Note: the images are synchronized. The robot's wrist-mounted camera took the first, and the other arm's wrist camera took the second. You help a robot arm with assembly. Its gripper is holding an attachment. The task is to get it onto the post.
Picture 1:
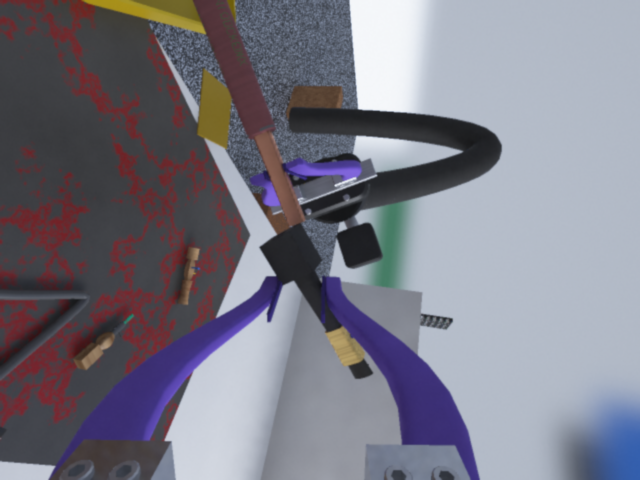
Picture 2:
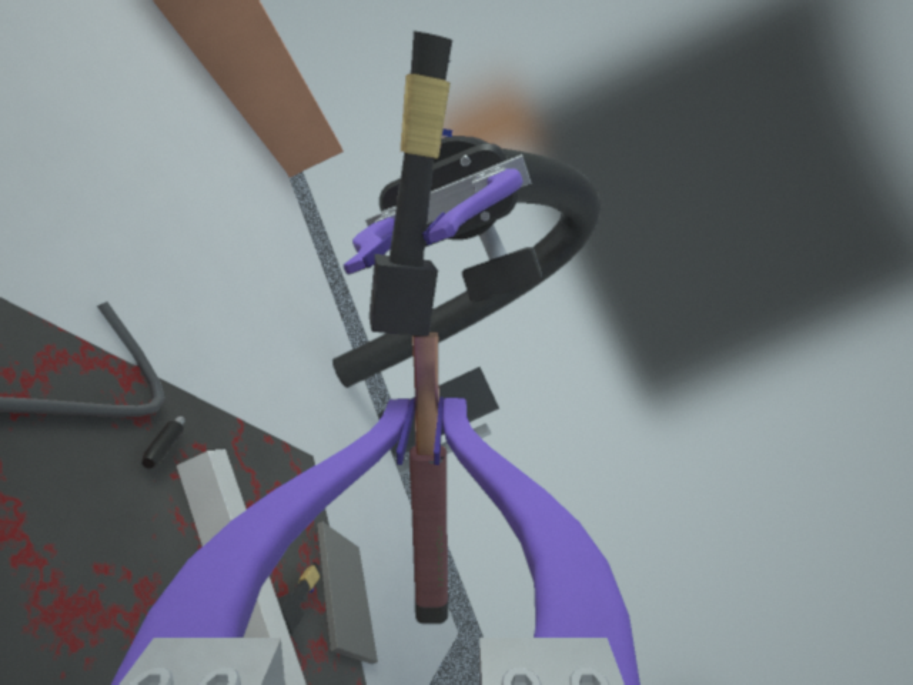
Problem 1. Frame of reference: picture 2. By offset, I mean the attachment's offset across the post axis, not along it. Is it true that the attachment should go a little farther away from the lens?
No
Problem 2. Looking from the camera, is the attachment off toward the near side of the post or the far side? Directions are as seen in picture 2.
Far side
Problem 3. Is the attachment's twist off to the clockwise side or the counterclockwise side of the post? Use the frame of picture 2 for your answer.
counterclockwise
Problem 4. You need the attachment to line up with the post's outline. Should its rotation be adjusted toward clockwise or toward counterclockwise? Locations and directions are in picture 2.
It should be adjusted toward clockwise.
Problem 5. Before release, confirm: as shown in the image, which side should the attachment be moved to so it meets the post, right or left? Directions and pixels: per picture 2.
Right
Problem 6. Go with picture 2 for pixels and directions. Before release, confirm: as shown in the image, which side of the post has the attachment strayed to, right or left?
Left
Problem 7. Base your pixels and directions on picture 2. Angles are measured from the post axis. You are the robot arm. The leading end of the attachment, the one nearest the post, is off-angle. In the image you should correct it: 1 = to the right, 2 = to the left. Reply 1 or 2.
1
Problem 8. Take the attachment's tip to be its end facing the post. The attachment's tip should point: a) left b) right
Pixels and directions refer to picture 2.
b
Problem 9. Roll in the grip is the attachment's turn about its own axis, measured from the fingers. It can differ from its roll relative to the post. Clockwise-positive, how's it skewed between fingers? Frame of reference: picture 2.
-19°
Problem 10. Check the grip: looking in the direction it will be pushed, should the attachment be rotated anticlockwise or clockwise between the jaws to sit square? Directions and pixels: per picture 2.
It should be rotated clockwise between the jaws.
